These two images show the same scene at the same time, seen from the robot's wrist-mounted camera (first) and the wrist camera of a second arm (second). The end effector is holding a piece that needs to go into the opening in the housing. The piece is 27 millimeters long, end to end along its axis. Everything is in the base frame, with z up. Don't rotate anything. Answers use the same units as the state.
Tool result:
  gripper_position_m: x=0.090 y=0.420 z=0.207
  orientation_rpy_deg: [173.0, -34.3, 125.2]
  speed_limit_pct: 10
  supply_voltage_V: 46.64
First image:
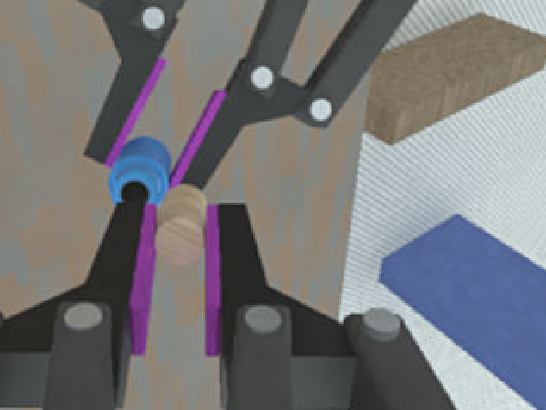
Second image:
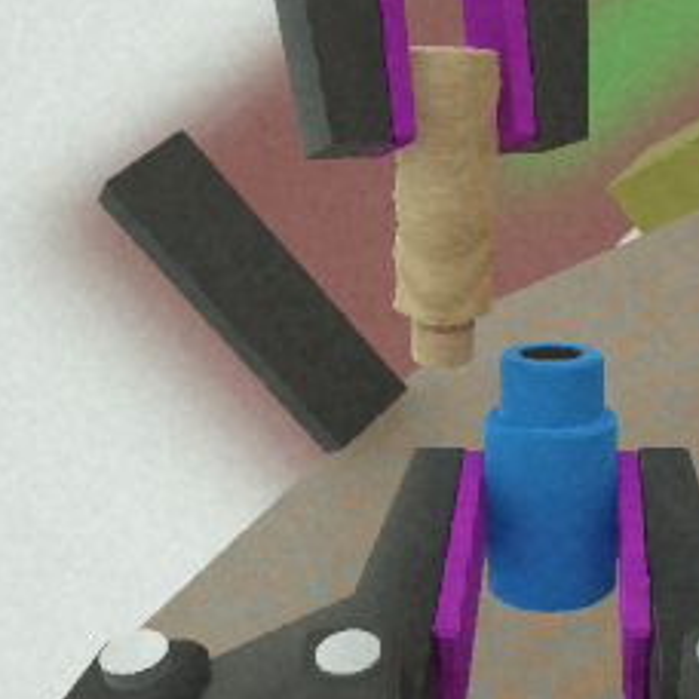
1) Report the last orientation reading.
[173.0, -34.3, 125.2]
